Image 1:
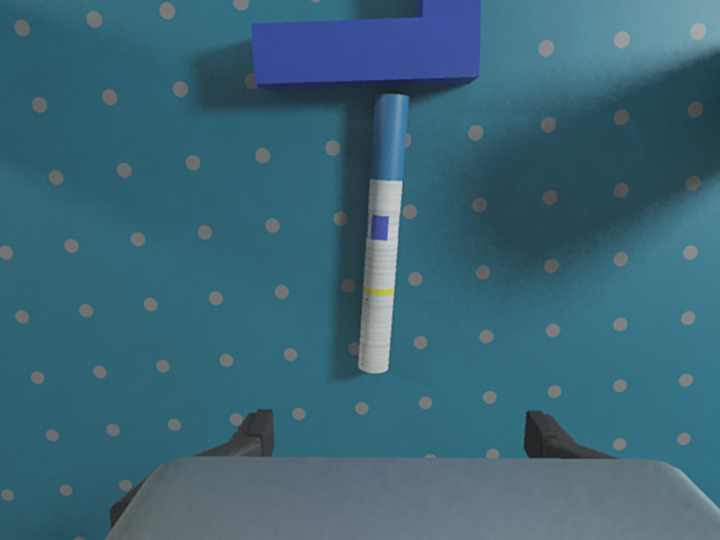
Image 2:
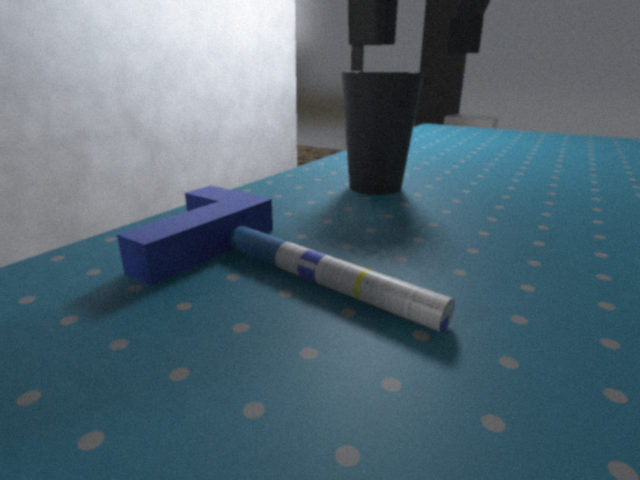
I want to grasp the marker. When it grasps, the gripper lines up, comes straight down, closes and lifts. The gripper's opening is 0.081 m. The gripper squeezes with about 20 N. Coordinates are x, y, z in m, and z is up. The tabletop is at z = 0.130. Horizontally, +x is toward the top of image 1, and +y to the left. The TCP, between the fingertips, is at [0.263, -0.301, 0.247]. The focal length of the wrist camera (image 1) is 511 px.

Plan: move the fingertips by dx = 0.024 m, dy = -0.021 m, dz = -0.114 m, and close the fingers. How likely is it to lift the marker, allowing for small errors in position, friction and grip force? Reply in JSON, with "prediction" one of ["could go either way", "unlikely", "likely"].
{"prediction": "likely"}

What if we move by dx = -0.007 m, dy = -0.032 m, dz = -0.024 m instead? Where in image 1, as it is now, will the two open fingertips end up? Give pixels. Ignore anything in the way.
[371, 412] and [589, 413]

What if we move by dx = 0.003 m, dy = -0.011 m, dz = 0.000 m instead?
[306, 420] and [557, 422]
